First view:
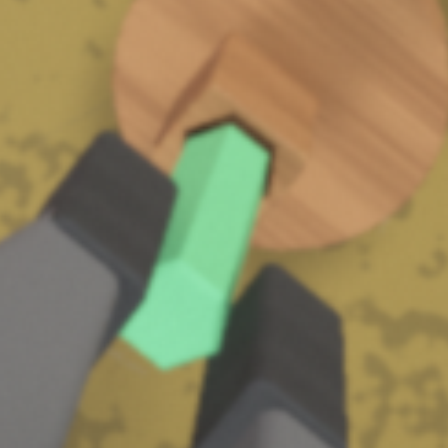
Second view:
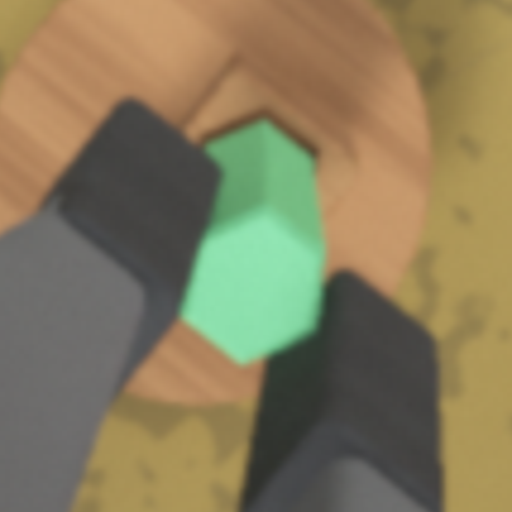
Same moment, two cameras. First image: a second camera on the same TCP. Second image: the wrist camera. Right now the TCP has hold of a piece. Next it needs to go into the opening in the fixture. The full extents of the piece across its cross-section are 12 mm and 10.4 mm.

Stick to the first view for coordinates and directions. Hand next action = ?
It's lined up and straight, so slide it straight in.
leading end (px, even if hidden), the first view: (225, 168)
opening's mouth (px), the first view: (226, 163)
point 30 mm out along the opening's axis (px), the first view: (184, 296)
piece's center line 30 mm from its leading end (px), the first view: (179, 293)
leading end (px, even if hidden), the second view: (254, 182)
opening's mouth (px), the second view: (254, 178)
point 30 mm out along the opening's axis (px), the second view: (251, 248)
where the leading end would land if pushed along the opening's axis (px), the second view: (254, 179)
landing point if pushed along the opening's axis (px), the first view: (226, 162)
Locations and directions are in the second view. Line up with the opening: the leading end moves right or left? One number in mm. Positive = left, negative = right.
0
